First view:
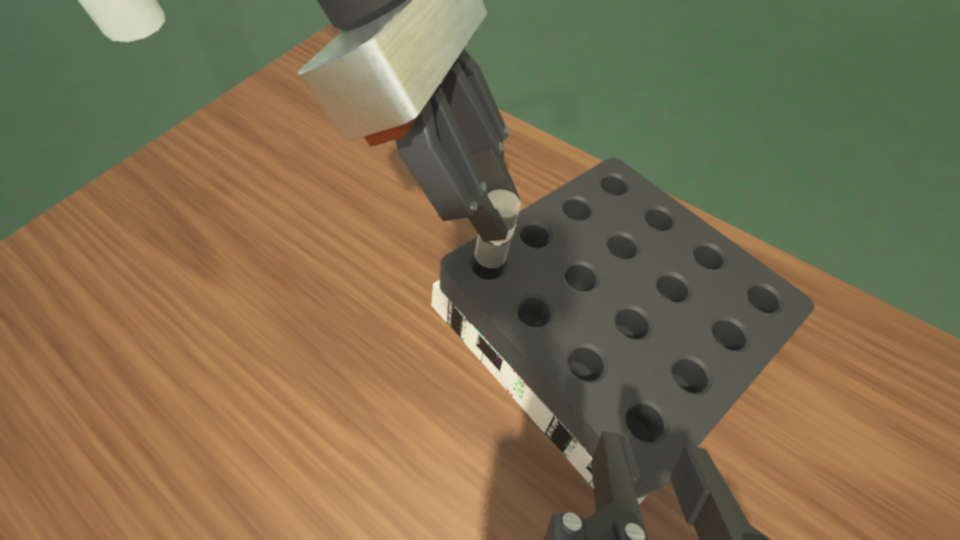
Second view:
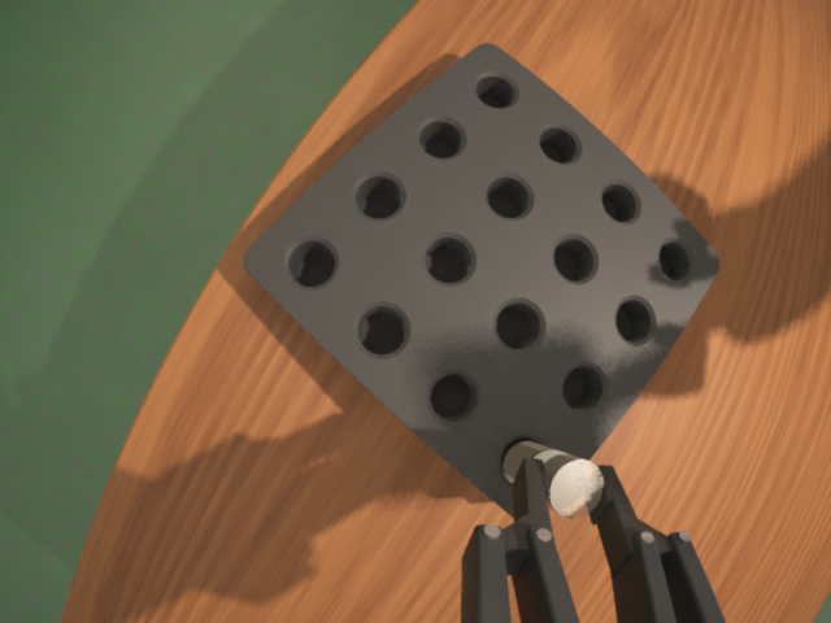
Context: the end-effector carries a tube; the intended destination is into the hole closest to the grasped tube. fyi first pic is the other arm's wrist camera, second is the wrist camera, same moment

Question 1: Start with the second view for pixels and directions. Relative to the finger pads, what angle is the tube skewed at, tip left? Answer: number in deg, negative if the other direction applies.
4
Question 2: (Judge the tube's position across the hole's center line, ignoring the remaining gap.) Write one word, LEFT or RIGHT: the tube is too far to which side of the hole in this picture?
LEFT
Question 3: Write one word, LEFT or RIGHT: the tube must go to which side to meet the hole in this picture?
RIGHT
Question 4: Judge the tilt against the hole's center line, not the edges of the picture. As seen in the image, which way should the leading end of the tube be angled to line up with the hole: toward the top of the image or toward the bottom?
top
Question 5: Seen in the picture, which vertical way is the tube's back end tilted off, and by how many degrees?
Up, 2°
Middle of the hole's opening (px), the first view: (488, 264)
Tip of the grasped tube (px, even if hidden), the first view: (490, 255)
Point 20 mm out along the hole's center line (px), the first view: (491, 245)
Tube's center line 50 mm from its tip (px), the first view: (502, 204)
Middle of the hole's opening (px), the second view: (524, 461)
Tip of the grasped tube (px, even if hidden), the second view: (524, 464)
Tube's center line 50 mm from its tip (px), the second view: (576, 488)
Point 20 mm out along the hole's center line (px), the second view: (539, 470)
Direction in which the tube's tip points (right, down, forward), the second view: [-0.12, 0.15, 0.98]
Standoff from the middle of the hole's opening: 7.1 mm
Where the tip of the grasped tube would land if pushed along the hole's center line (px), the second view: (519, 460)
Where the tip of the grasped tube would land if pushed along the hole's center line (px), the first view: (489, 262)
